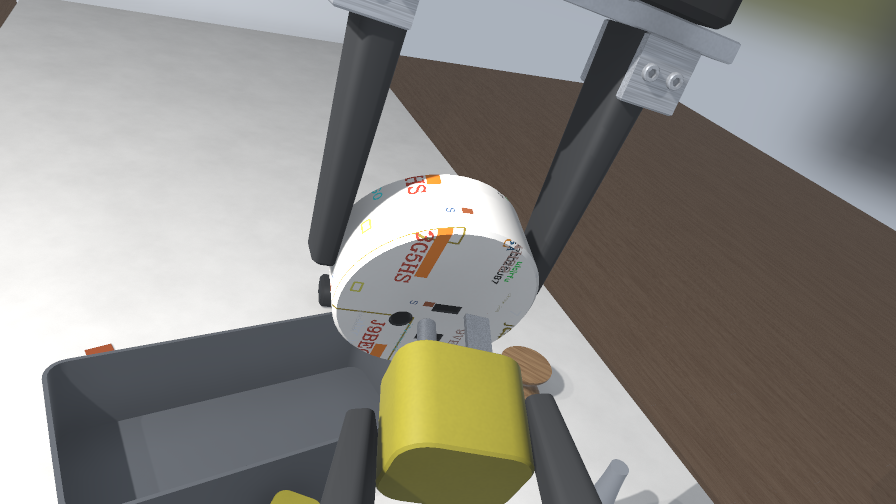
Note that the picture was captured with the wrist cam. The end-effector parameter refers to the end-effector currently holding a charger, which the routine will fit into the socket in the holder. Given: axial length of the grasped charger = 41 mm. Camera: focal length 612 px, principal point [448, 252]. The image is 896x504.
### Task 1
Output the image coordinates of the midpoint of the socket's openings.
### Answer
[420, 321]
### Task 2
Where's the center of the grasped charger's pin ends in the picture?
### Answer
[448, 327]
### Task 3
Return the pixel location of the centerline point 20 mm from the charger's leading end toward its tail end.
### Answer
[450, 394]
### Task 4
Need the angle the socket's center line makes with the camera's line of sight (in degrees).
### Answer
54
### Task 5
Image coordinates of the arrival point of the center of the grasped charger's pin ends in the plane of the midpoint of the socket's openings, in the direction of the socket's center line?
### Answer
[441, 299]
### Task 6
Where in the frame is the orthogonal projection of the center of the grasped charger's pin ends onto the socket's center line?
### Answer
[425, 349]
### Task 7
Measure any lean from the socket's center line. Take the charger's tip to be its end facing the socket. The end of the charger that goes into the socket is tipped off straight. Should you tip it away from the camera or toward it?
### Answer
toward
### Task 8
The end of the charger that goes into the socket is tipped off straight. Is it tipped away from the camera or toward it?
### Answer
away
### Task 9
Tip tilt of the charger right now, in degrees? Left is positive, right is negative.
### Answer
-8°
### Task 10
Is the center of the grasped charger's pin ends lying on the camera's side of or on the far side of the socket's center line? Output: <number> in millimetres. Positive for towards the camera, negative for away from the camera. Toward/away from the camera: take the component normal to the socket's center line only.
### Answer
7.5
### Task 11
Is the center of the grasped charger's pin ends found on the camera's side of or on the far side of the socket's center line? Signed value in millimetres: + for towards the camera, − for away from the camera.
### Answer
7.5
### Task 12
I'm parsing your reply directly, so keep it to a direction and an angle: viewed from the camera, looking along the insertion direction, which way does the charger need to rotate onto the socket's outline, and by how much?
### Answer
clockwise 3°
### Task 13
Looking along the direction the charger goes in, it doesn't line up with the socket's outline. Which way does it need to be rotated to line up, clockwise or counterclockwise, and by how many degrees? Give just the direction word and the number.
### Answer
clockwise 3
